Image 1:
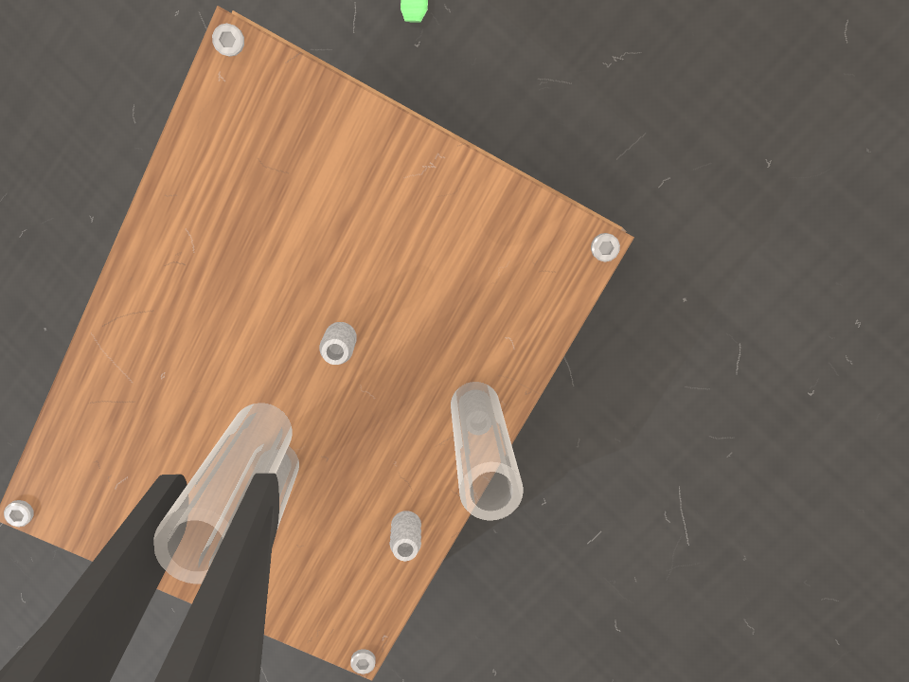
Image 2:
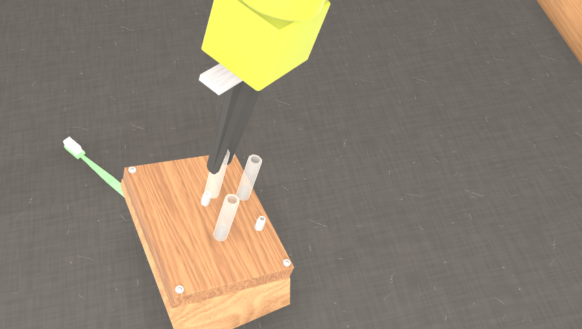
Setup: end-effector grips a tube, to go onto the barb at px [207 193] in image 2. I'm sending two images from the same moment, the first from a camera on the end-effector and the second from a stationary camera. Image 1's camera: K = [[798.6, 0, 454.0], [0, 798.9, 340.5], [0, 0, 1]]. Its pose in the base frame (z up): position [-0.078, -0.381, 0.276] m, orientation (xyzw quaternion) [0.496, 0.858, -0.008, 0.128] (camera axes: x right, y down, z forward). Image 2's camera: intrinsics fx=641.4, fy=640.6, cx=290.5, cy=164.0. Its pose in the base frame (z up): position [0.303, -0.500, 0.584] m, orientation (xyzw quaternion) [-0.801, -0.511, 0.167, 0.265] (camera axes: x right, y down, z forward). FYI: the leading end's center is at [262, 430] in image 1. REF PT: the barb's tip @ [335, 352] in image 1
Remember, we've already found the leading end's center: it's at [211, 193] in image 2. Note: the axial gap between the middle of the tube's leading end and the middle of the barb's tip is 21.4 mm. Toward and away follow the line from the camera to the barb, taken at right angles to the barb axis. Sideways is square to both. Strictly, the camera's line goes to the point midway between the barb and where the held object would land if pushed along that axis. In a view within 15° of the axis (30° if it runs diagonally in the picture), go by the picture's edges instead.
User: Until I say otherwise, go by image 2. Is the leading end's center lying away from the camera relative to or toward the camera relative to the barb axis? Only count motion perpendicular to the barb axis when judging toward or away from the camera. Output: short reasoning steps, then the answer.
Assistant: Image 2: leading end at [211, 193], barb at [207, 193]
Image 1: leading end at [262, 430], barb at [335, 352]
Let g be the gap along the axis, d the offset away from image 2's camera, and s the offset to the right in image 2
s ≈ 3.4 mm
In image 2 it looks 1.3 mm out along the axis: 0.66 g + 0.75 d = 1.3
In image 1 it looks 21.0 mm out along the axis: 0.29 g - 0.74 d + 0.61 s = 21.0
Solving: g = 21.5 mm, d = -17.2 mm
Answer: Toward
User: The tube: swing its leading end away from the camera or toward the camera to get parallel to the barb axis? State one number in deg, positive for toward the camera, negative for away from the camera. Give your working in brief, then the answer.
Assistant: Leading end at [211, 193]
20 mm back along its center line: [215, 177]
If it were straight, that would be at [216, 177]
The difference has a component of 0.2 px away from the camera
At about 0.87 px/mm, that's 0.2 / 0.87 = 0.2 mm
Its rear end leans asin(0.2 / 20) = 1° that way, so its leading end points toward the camera
Answer: -1
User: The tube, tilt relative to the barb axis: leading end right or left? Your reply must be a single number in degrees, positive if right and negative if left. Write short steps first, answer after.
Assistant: Leading end at [211, 193]
20 mm back along its center line: [215, 177]
If it were straight, that would be at [216, 177]
The difference has a component of 0.7 px left
At about 1.19 px/mm, that's 0.7 / 1.19 = 0.6 mm
Its rear end leans asin(0.6 / 20) = 2° that way, so its leading end points right
Answer: 2
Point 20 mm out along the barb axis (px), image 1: [325, 378]
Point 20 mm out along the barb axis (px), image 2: [211, 179]
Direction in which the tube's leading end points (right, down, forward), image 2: [-0.25, 0.69, 0.68]
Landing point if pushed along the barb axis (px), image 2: [207, 208]
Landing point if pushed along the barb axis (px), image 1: [279, 397]
